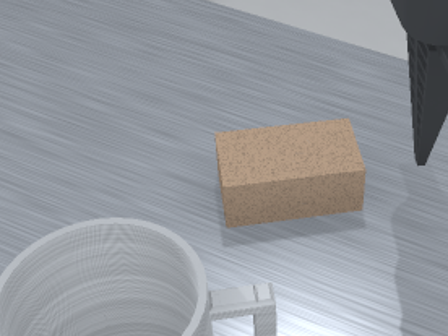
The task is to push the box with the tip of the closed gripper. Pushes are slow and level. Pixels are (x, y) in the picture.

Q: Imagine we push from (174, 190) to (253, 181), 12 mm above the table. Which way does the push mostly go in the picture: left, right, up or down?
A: right

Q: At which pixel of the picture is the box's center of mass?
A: (289, 171)

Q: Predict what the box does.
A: It slides along with almost no turn.
